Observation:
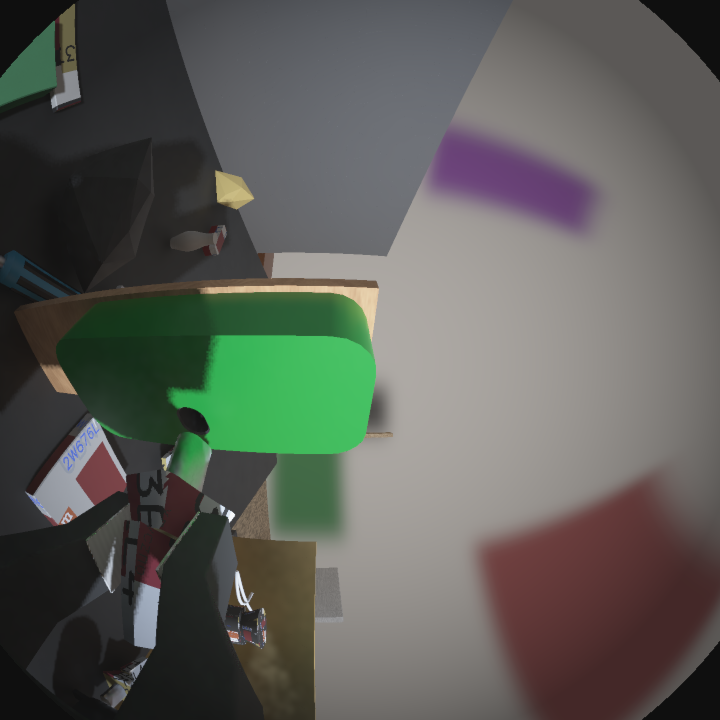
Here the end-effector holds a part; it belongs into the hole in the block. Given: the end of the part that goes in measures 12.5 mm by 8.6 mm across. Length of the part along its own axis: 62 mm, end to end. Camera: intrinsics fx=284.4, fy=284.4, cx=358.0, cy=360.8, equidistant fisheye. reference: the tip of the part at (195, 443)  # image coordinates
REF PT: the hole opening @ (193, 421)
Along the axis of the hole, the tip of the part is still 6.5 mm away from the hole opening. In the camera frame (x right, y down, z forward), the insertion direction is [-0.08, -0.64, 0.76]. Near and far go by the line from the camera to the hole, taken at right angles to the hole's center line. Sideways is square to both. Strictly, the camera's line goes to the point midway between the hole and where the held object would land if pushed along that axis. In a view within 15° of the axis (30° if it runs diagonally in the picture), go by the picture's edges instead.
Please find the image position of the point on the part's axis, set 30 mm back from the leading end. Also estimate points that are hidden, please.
(171, 532)

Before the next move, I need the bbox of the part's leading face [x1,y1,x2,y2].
[179, 431, 211, 453]

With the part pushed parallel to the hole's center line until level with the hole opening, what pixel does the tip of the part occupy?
(200, 427)

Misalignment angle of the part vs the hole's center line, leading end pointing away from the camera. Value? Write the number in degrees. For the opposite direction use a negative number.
2

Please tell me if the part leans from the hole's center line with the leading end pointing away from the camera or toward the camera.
away

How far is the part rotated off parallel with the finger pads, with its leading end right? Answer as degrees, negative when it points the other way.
-2

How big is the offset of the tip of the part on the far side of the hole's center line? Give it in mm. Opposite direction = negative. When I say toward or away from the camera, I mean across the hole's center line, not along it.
1.4

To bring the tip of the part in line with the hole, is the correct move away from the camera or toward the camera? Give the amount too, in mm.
toward, 1.4 mm

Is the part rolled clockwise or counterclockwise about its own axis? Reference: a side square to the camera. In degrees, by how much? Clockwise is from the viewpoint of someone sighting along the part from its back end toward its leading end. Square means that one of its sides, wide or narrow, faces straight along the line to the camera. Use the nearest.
clockwise, 36°

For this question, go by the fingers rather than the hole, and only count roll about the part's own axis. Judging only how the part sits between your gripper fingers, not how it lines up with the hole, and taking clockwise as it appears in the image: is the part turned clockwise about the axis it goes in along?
No

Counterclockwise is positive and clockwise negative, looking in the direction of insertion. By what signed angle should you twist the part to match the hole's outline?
-24°

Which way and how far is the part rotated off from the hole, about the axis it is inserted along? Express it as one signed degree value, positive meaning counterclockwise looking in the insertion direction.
+24°
